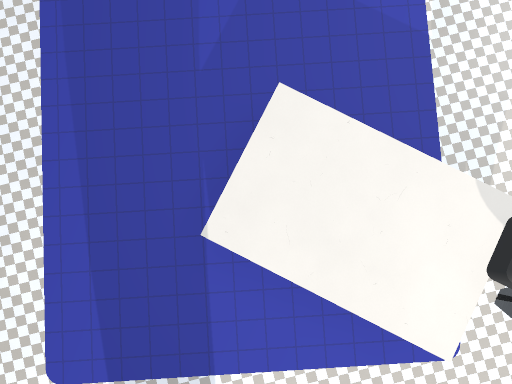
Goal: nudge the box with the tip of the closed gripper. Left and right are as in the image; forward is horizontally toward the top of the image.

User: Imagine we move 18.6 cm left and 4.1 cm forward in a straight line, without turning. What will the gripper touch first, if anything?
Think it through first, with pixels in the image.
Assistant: Path of the gripper's tip: [499, 297] to [237, 239]
Height above the table: 4.2 cm to 4.2 cm
After 2.7 cm, a finger hits the box at [473, 310].
Answer: The box
